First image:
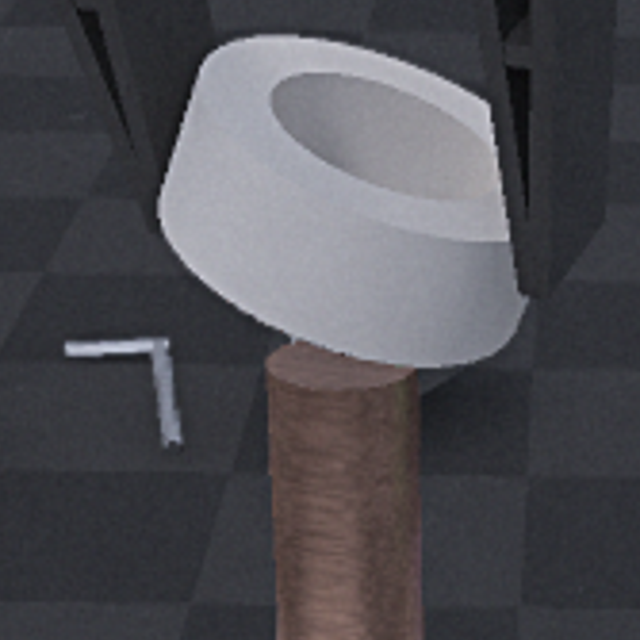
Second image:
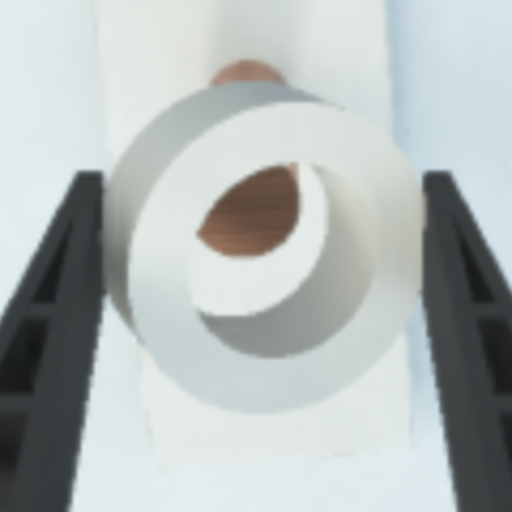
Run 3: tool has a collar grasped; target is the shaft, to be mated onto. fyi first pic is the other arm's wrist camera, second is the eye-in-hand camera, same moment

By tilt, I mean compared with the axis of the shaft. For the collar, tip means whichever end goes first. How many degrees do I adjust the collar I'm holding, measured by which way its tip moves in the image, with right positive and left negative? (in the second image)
21.4°
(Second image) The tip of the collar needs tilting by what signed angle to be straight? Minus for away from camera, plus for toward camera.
+2.8°
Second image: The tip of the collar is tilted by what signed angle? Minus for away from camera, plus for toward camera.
-2.8°
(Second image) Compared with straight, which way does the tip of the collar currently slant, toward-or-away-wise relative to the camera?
Away from the camera
